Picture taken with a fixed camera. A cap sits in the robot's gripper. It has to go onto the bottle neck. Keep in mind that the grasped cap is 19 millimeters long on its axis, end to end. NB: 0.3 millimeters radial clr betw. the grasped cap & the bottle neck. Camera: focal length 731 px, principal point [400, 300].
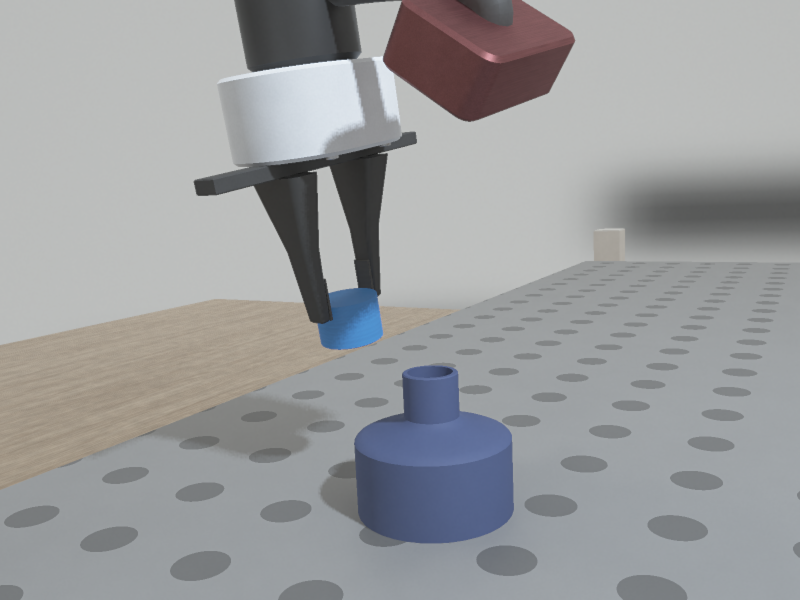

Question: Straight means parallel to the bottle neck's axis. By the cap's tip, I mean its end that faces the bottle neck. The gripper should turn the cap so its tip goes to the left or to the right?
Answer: So the tip goes to the left.
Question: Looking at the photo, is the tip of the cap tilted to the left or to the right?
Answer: To the right.
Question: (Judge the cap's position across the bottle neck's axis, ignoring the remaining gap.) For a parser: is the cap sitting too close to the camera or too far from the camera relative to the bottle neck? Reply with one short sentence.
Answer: It is too far from the camera.
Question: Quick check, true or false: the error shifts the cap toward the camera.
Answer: False
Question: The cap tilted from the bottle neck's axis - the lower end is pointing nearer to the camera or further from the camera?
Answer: Further
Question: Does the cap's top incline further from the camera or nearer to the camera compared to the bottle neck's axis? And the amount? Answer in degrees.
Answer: 7° nearer
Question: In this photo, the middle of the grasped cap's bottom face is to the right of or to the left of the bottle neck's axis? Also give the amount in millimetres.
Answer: 33.0 mm left
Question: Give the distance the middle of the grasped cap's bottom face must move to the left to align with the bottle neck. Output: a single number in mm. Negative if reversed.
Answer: -33.0
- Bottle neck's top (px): [430, 371]
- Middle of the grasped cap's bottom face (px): [352, 338]
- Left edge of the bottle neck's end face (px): [403, 373]
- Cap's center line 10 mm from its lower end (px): [348, 317]
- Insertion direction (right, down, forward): [0.05, 0.99, 0.15]
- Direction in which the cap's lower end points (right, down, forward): [0.14, 0.95, 0.28]
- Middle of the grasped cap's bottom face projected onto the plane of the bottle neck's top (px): [353, 361]
